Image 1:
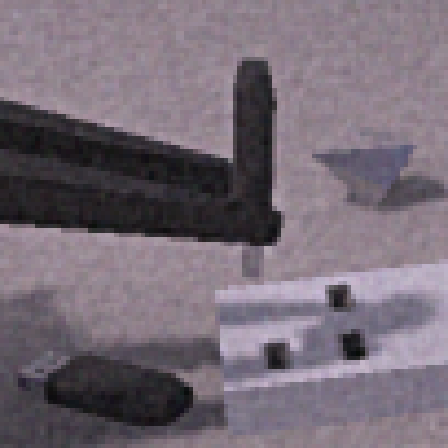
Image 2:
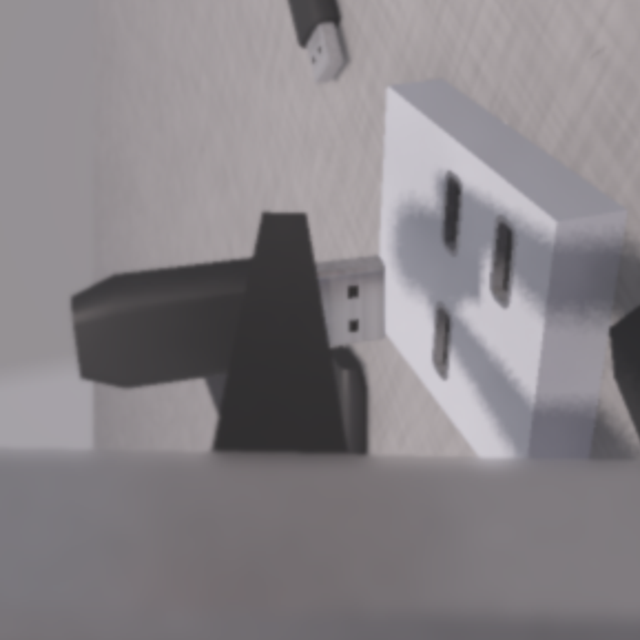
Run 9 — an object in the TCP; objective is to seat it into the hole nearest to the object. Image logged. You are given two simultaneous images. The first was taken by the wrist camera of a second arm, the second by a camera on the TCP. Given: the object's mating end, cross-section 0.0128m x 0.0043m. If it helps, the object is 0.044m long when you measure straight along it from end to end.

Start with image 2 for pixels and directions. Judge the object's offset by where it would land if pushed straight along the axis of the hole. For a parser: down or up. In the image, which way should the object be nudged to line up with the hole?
up
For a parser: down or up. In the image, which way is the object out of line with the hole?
down
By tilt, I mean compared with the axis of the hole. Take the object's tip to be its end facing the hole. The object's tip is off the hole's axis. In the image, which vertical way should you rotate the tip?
Up
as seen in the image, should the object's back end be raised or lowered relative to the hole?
it should be lowered.
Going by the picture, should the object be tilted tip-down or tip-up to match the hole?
tip-up
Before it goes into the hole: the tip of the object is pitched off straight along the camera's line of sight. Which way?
Toward the lens
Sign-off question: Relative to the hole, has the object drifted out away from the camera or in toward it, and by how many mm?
In toward the camera, 3.0 mm
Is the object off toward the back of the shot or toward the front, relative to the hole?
Toward the front
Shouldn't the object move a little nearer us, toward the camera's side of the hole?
No
